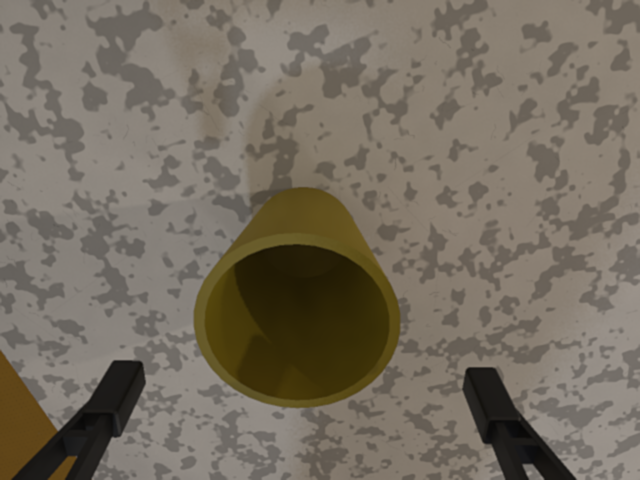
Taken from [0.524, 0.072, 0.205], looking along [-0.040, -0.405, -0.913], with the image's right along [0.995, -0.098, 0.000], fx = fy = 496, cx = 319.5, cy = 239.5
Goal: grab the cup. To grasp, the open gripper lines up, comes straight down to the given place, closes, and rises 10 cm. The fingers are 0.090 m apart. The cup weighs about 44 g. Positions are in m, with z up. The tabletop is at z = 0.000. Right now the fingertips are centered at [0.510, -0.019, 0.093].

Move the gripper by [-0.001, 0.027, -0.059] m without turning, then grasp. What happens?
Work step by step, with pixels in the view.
Open fingertips: [175, 209] and [418, 215]
Their height above the table: 0.033 m
Way in: clear.
The fingers overlap it by 0.040 m from their tips.
They meet a corner or a slope.
That's too steep for friction to hold.
Answer: It slips out as the fingers close.

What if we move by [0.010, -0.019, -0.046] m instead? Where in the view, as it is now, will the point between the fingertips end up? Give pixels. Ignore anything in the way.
[340, 333]
